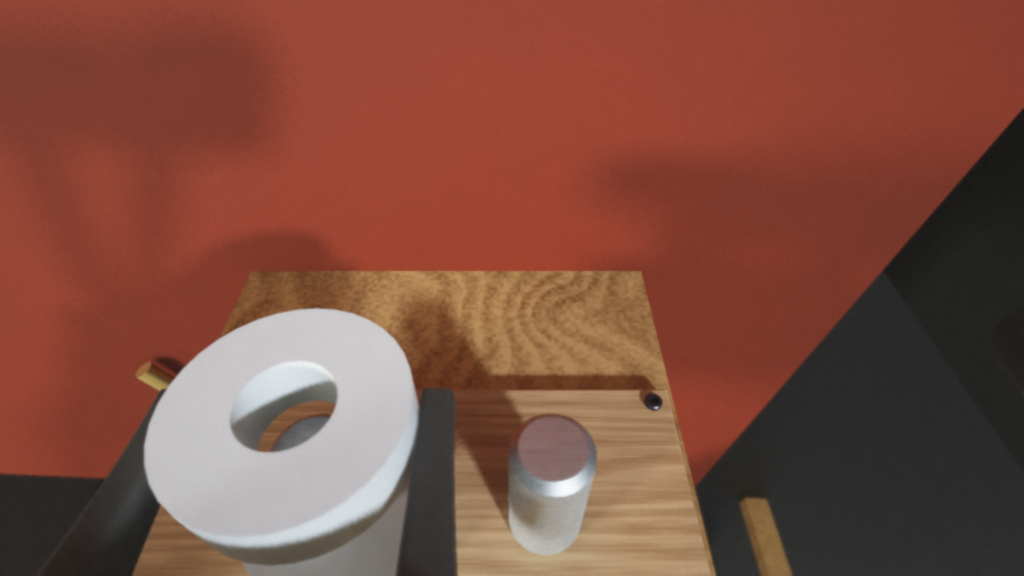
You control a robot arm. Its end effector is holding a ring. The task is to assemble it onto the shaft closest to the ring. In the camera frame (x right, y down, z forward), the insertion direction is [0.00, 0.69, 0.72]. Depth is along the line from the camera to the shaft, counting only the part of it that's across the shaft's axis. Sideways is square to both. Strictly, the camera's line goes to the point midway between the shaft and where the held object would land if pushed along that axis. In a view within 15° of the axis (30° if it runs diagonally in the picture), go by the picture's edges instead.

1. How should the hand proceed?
It's lined up and straight, so slide it straight on.
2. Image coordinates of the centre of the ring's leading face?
(306, 441)
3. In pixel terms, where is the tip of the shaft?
(310, 448)
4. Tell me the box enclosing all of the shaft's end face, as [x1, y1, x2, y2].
[274, 417, 346, 482]
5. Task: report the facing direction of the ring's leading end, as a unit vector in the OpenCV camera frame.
[0.00, 0.69, 0.73]
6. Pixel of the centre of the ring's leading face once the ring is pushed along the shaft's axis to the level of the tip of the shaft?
(310, 447)
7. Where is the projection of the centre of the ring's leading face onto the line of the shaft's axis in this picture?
(307, 442)
